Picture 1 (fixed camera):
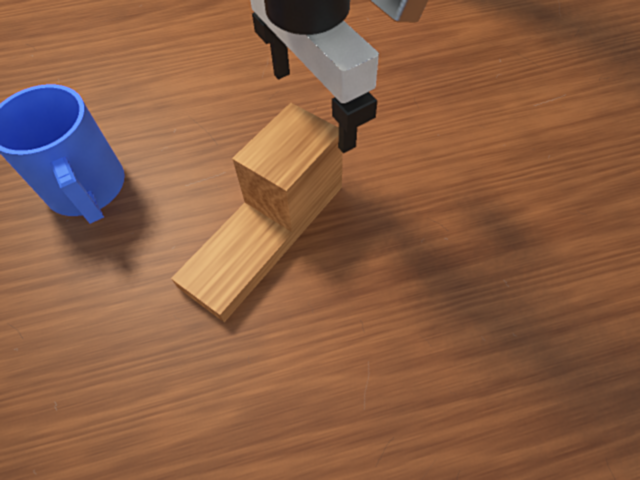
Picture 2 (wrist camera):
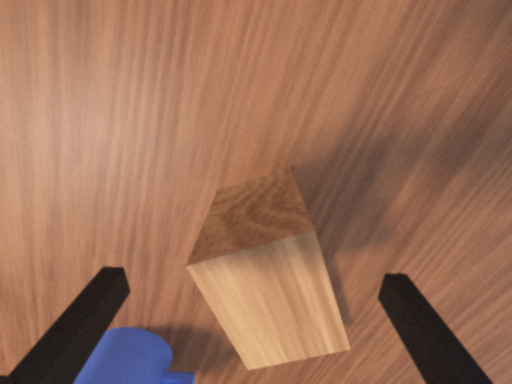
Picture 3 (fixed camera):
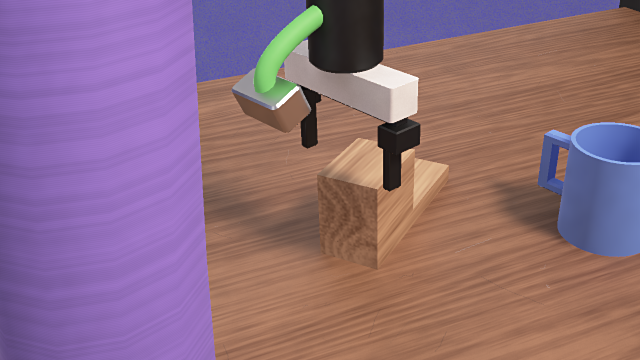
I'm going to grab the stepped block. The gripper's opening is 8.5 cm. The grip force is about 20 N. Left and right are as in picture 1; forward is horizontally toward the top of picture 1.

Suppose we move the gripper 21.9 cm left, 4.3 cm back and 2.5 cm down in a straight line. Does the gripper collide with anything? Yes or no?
Yes
